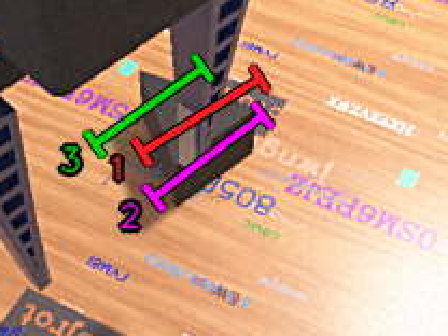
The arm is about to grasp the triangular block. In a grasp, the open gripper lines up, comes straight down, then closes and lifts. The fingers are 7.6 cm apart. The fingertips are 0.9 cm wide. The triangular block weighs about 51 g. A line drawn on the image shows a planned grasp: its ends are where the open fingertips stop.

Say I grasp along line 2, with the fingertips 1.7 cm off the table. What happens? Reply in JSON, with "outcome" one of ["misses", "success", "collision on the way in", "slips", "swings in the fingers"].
{"outcome": "success"}
